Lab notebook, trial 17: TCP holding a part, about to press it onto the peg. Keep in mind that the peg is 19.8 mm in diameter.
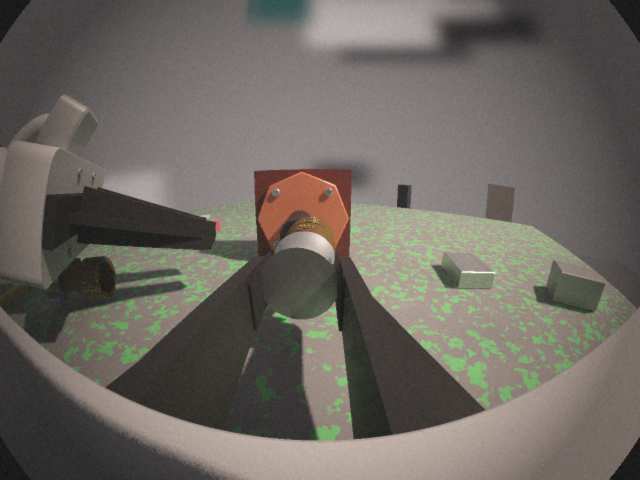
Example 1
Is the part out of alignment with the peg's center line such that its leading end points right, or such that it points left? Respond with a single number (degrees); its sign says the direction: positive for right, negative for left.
+3
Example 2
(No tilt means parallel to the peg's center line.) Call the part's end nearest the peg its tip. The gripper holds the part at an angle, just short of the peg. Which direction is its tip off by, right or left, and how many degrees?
Right, 3 degrees
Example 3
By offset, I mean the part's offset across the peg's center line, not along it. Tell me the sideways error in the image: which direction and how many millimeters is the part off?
Right, 9.7 mm
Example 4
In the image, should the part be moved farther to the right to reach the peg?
No
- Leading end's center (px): (310, 239)
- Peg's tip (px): (295, 236)
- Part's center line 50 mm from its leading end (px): (302, 271)
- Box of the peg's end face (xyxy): [279, 220, 311, 251]
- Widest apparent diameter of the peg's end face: 32 px
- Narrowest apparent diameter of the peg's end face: 30 px
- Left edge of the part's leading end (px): (287, 234)
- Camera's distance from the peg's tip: 14.6 cm
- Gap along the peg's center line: 2.7 mm
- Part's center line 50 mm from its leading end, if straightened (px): (308, 272)
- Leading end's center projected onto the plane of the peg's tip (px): (310, 238)
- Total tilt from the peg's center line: 3°
